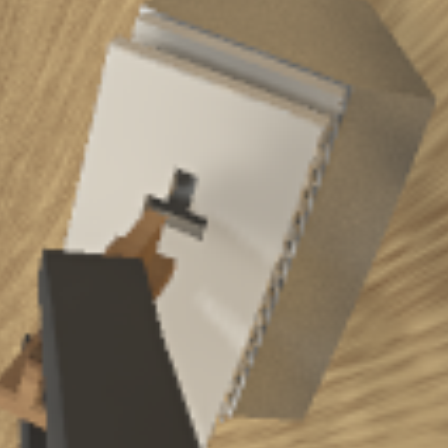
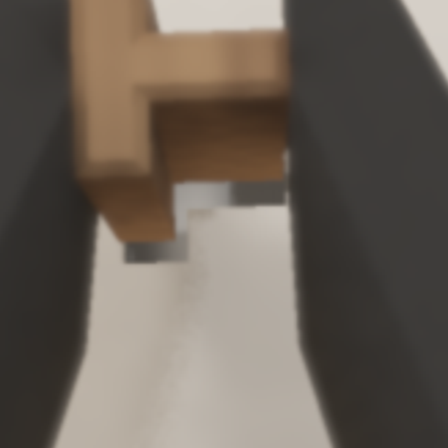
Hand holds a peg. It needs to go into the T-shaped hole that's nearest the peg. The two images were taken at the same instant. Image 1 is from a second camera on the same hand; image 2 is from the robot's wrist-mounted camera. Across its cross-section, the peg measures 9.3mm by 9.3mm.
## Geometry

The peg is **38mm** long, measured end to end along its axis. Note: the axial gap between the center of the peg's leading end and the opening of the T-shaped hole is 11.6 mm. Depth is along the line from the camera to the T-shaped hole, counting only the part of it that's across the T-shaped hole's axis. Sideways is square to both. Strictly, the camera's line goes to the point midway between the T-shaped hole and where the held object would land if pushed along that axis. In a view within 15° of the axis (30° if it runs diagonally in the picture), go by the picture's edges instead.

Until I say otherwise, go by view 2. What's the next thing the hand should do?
It's lined up and straight, so guide it straight in.
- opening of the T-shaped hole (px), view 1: [179, 200]
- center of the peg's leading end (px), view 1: [151, 237]
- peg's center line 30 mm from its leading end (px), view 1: [59, 355]
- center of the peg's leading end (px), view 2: [199, 158]
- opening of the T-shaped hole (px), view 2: [203, 178]
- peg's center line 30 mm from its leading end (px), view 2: [185, 88]
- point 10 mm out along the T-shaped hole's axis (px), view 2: [200, 161]
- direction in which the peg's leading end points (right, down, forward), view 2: [0.03, 0.18, 0.98]
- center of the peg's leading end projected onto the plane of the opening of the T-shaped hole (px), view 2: [203, 178]
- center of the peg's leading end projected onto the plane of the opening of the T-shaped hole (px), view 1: [179, 200]
